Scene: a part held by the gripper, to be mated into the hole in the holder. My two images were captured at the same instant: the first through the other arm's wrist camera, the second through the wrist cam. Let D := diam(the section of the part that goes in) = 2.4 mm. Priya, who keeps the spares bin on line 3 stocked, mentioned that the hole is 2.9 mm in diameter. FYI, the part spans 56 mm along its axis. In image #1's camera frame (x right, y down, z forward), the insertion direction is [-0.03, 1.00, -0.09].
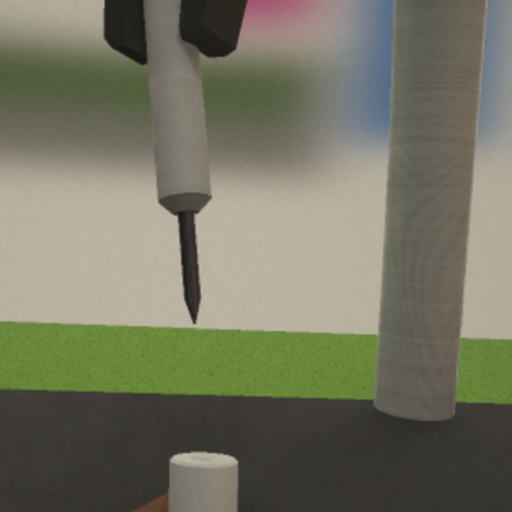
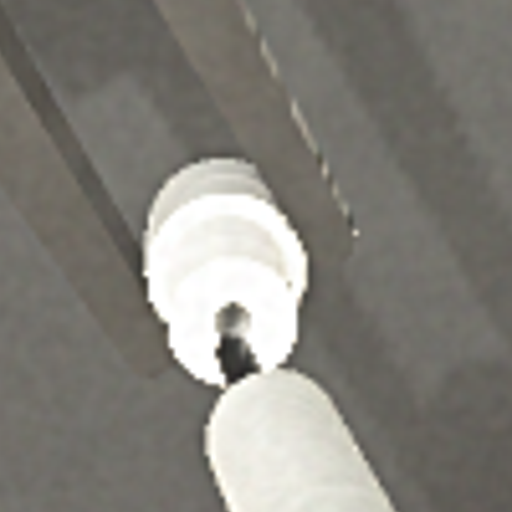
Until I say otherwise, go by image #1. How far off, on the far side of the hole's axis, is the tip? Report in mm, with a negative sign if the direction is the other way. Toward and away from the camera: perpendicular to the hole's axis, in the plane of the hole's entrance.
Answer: -5.4
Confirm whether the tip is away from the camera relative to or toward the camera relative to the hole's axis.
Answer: toward
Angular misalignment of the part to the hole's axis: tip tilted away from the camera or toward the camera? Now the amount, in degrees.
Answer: toward, 4°
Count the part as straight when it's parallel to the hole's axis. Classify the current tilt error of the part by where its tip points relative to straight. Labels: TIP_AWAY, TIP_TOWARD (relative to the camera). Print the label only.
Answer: TIP_TOWARD
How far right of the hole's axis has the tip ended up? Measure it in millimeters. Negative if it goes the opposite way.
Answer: -1.7
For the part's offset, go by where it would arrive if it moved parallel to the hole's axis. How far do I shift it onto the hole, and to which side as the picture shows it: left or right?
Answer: 1.7 mm to the right
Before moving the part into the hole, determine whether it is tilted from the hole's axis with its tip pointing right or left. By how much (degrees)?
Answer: right, 6°
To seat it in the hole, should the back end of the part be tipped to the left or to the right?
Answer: right
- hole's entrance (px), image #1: (204, 458)
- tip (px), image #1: (194, 324)
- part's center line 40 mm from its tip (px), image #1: (173, 49)
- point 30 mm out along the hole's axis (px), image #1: (208, 247)
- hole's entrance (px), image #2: (233, 323)
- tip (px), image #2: (224, 334)
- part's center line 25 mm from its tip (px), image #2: (298, 488)
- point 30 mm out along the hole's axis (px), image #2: (254, 488)
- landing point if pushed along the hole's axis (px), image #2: (214, 250)
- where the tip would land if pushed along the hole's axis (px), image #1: (191, 465)
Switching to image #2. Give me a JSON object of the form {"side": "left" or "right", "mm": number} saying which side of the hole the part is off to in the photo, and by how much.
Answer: {"side": "left", "mm": 0.7}
